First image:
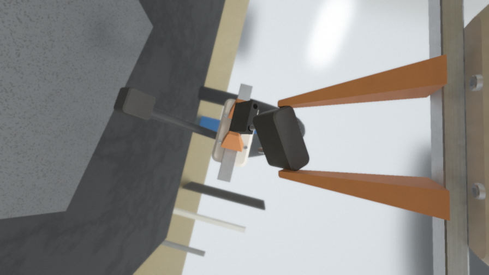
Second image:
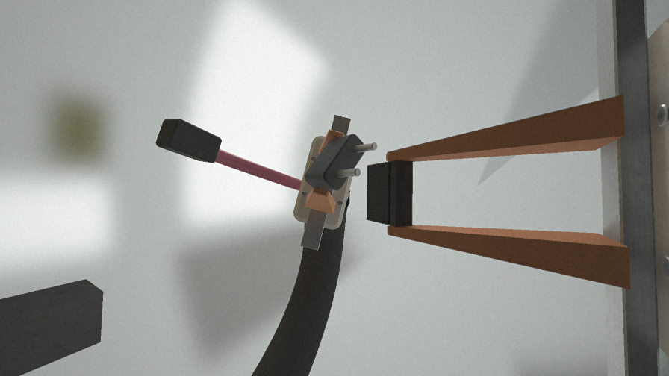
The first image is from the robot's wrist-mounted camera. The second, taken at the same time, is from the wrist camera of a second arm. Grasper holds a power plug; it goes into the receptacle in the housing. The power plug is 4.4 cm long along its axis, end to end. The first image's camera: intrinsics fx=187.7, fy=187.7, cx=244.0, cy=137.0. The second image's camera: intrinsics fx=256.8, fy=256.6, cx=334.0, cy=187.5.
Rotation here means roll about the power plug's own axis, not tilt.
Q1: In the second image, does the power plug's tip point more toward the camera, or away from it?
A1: toward

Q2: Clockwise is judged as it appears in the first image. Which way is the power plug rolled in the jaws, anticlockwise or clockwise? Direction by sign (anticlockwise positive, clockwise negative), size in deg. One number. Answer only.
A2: 22

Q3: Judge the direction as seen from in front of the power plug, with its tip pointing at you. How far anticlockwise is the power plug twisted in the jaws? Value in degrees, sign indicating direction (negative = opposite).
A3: -22

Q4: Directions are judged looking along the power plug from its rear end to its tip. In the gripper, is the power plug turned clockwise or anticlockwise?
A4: anticlockwise

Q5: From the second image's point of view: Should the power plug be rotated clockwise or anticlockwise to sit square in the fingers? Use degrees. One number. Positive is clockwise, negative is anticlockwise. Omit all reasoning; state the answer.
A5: -22
